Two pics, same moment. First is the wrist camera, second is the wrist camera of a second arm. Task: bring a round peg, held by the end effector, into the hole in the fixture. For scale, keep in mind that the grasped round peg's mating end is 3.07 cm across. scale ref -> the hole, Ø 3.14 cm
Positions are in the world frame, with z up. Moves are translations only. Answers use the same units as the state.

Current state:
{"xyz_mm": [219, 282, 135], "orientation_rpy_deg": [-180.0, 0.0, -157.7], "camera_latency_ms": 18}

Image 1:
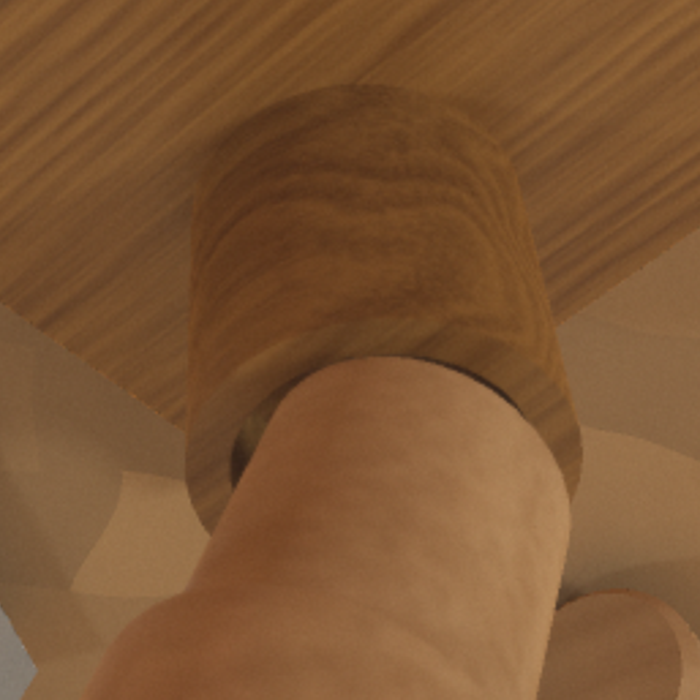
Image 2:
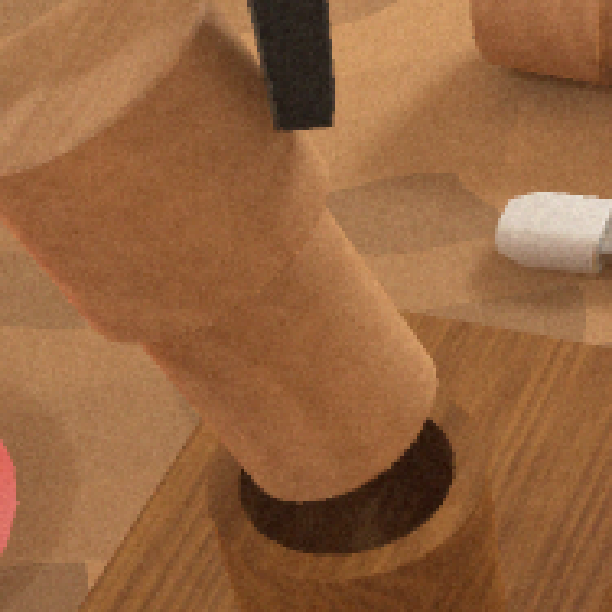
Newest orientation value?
[-180.0, 0.0, -157.7]
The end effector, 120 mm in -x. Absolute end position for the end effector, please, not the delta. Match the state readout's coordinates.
[99, 282, 135]
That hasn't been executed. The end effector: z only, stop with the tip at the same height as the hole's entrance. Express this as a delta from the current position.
[0, 0, -5]
